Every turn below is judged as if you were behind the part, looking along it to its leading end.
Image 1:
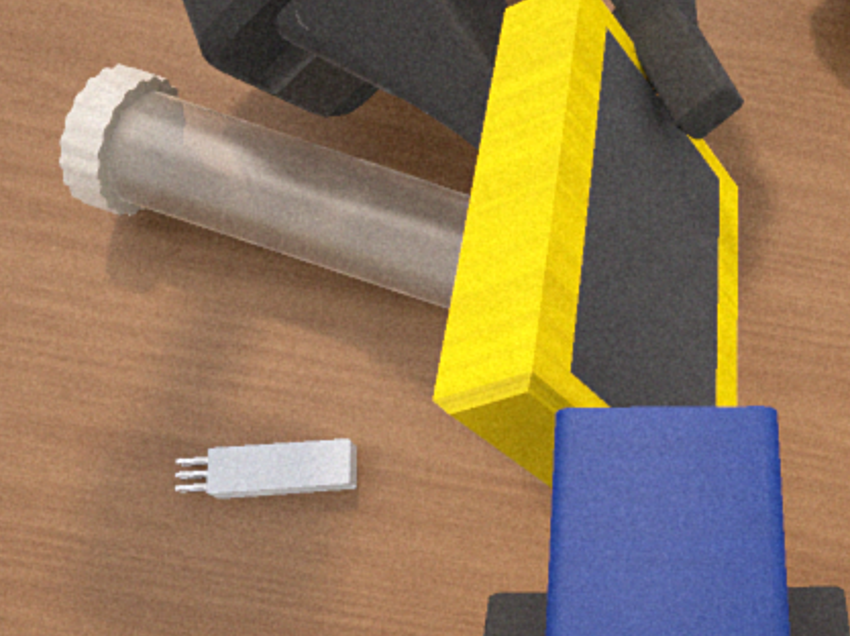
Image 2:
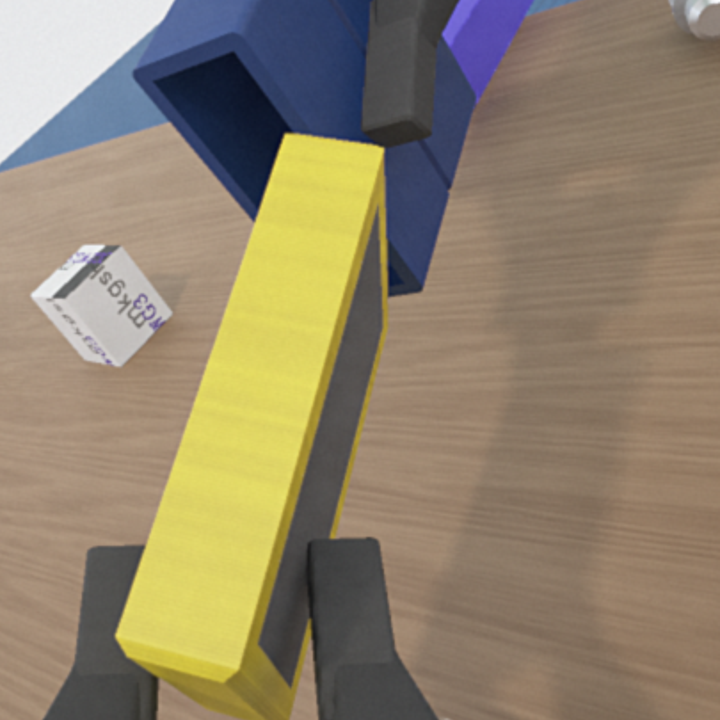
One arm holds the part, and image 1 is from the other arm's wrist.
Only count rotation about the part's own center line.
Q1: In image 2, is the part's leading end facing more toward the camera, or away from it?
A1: away
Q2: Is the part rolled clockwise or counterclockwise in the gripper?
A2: counterclockwise
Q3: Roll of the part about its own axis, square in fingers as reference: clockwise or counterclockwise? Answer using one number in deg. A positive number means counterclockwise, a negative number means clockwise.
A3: 9
